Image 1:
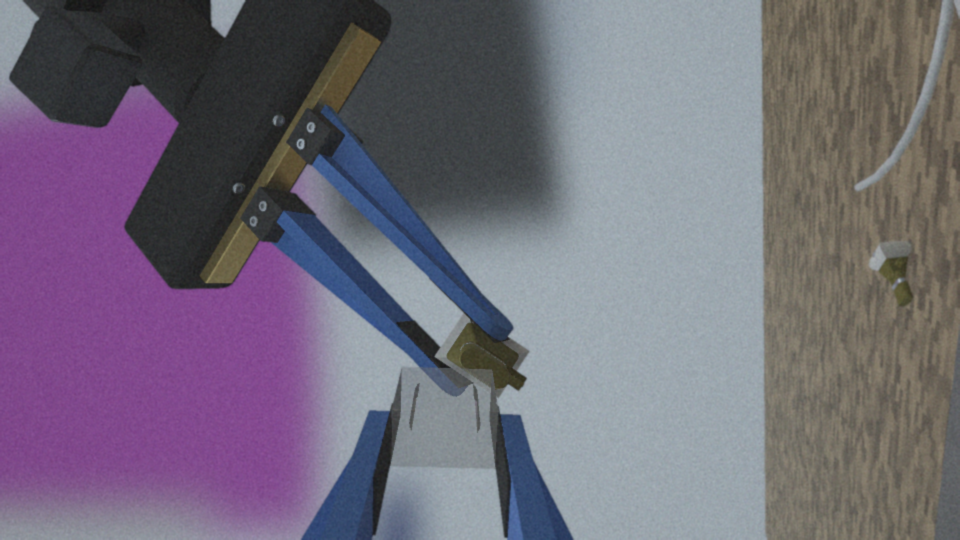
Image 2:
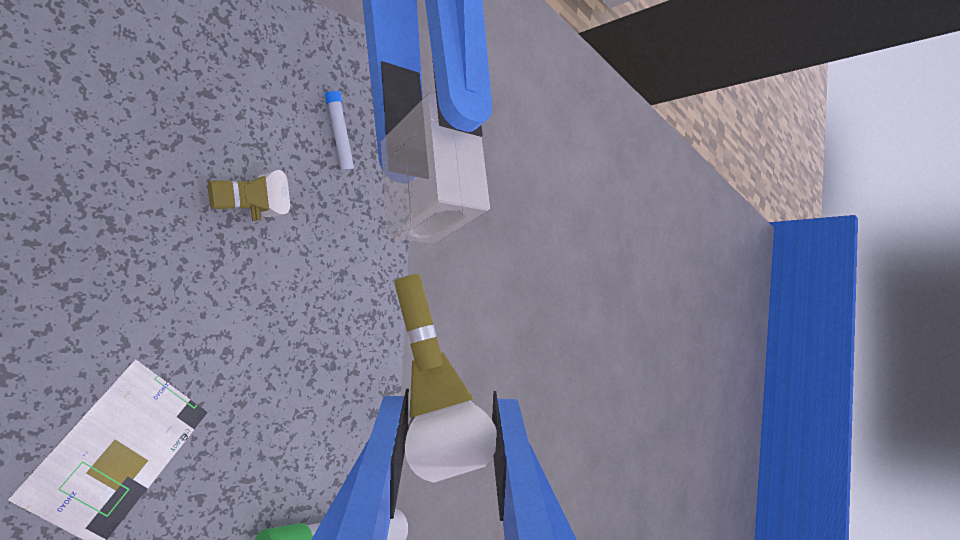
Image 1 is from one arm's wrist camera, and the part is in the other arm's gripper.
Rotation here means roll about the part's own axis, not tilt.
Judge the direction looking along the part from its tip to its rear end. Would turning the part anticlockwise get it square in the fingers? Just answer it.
no

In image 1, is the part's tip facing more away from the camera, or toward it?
toward

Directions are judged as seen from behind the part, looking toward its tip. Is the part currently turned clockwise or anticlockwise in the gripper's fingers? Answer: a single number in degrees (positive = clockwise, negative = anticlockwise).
+3

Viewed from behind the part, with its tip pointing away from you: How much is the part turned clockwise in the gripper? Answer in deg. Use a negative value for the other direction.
+3
